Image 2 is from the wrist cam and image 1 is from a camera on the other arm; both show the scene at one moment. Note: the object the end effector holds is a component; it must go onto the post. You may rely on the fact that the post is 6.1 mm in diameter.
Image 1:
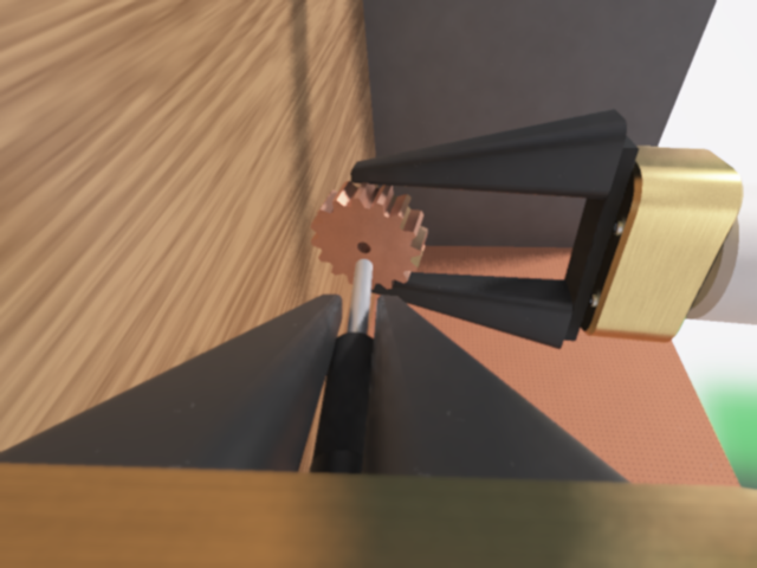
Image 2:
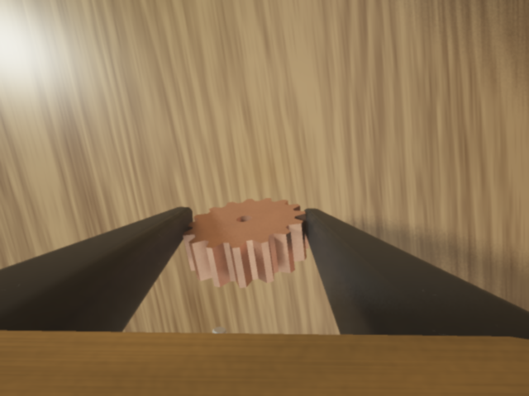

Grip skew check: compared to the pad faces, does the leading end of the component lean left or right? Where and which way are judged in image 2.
right
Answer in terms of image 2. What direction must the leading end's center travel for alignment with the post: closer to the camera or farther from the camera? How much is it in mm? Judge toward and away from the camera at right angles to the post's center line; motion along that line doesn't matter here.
1.3 mm closer
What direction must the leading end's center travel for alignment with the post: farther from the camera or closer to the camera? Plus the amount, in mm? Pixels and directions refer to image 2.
1.3 mm closer
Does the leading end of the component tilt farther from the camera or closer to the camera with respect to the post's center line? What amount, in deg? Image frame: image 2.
14° farther
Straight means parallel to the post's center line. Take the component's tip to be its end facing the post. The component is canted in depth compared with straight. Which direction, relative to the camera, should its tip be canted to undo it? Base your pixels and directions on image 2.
Toward the camera
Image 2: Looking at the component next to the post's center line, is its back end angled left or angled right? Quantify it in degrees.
12° left
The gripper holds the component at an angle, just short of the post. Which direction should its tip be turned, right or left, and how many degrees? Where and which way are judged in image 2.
Left, 12 degrees
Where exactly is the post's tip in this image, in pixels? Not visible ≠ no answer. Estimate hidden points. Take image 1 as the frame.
(364, 265)
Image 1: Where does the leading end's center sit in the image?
(363, 247)
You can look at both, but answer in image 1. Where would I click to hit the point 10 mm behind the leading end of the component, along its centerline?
(370, 234)
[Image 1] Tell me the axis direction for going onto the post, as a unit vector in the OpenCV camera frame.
[-0.02, 0.55, -0.84]
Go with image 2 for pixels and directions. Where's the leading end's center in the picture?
(249, 252)
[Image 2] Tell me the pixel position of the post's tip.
(219, 329)
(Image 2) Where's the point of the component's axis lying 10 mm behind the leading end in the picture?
(246, 231)
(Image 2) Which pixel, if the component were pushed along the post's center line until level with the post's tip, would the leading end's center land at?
(245, 328)
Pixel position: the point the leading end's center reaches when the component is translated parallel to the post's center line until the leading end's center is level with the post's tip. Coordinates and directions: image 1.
(359, 291)
